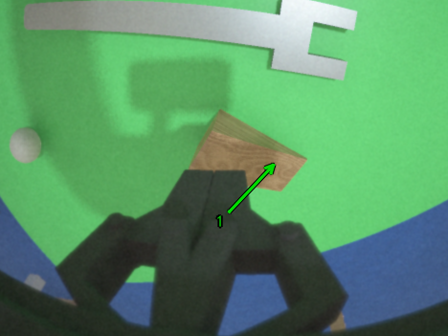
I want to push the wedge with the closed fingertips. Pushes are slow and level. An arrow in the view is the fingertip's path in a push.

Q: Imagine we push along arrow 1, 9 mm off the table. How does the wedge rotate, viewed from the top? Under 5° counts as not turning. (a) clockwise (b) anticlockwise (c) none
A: b
